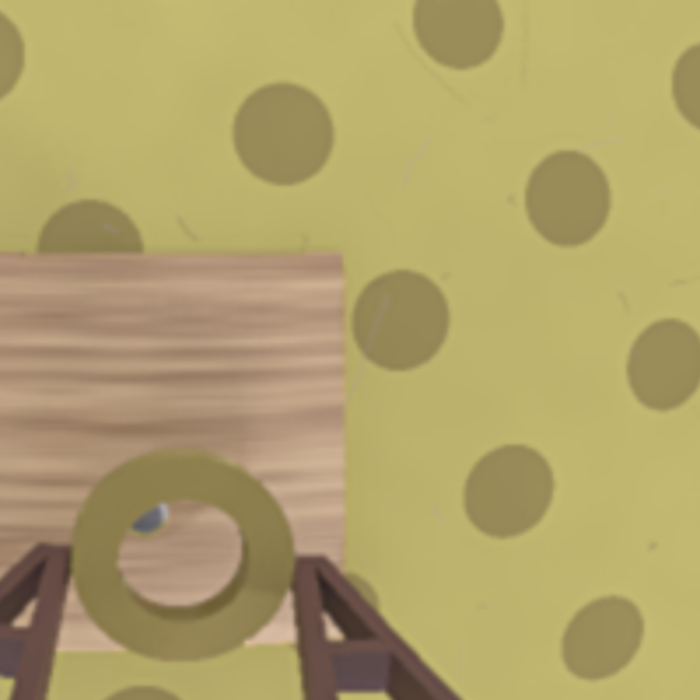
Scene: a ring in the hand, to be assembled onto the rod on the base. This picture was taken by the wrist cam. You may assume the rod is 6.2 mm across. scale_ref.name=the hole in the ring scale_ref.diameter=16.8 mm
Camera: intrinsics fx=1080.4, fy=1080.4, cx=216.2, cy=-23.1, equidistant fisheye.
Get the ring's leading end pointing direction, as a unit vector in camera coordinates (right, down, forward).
[-0.13, 0.24, 0.96]

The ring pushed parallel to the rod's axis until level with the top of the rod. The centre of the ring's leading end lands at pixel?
(178, 547)

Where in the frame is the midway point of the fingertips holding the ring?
(181, 565)

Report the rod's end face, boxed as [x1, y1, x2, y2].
[126, 499, 163, 533]

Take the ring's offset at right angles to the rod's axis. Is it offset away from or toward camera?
Away

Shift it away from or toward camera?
Toward

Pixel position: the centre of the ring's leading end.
(179, 548)

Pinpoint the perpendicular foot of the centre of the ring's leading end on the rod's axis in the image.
(145, 518)

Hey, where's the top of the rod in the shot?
(144, 516)

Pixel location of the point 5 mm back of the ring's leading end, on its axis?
(183, 559)
